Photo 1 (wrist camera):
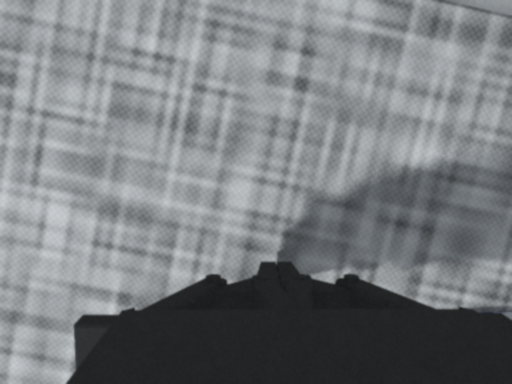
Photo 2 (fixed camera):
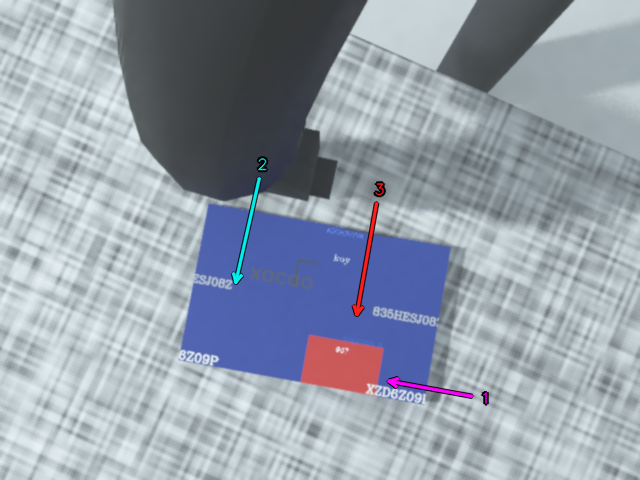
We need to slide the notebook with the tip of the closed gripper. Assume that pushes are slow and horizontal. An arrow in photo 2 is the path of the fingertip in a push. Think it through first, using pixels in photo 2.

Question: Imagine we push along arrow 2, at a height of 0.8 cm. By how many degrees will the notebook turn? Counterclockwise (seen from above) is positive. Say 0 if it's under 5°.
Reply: Center of mass: [315, 302]
Path: [259, 178] to [235, 282]
Looking along the push, its line passes 5.0 cm right of the center of mass.
Pushing on the right turns it counterclockwise.
Answer: 24
